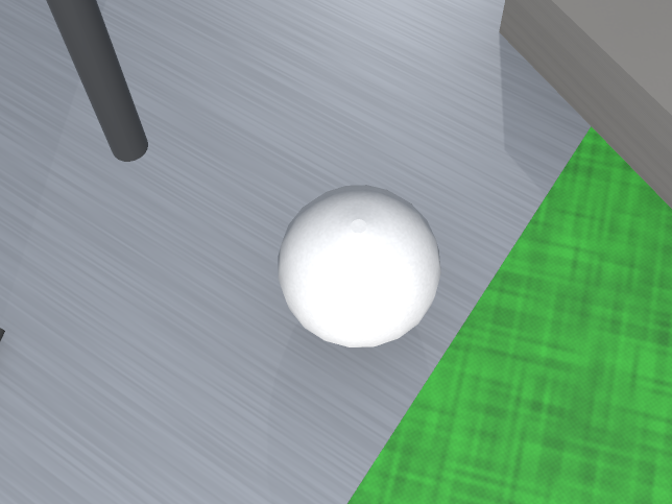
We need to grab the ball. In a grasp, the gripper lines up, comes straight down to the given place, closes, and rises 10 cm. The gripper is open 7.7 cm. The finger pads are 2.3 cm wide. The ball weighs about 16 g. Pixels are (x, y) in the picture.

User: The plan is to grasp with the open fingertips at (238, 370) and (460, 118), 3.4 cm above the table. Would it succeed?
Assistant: No.
